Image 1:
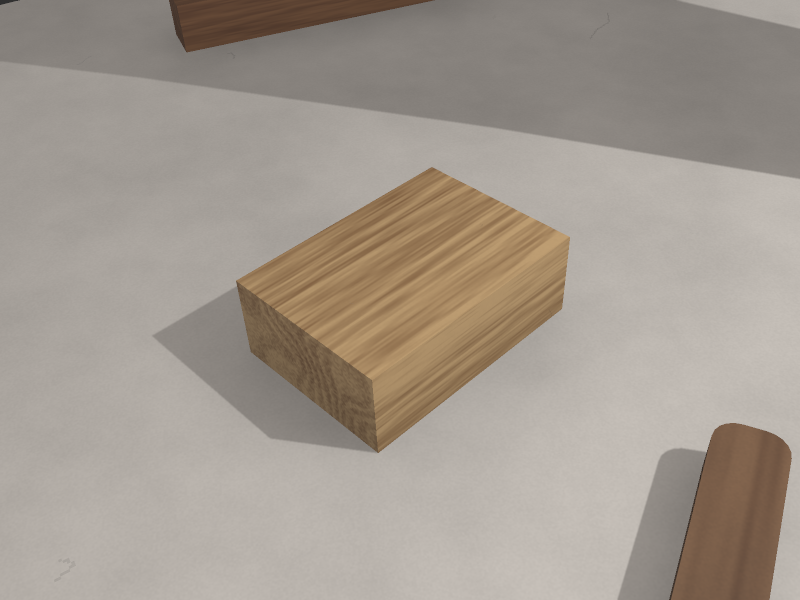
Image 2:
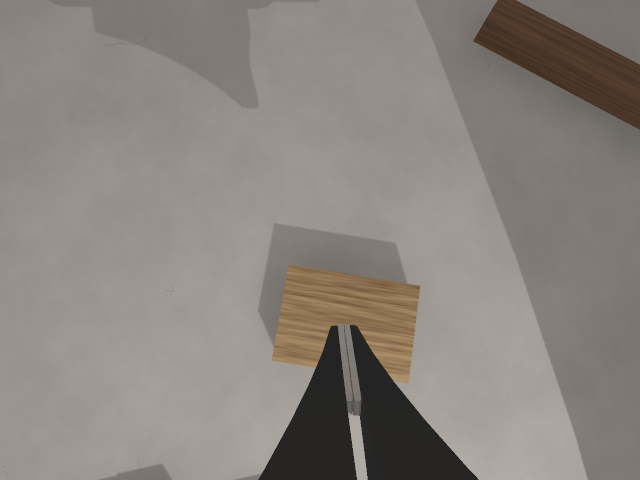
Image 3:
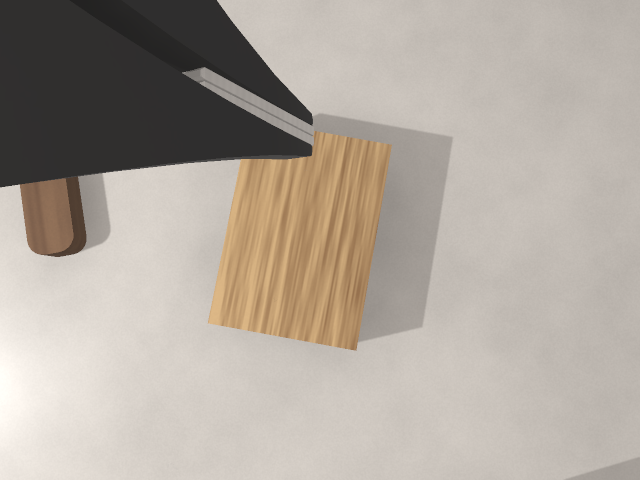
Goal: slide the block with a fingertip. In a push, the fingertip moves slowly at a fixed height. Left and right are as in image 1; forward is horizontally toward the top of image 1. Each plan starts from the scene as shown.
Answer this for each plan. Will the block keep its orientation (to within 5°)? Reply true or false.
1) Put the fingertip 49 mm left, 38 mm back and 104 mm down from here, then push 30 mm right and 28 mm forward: true
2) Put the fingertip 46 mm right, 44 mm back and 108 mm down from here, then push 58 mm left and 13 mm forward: false
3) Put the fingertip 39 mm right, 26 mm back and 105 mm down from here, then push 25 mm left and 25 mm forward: true
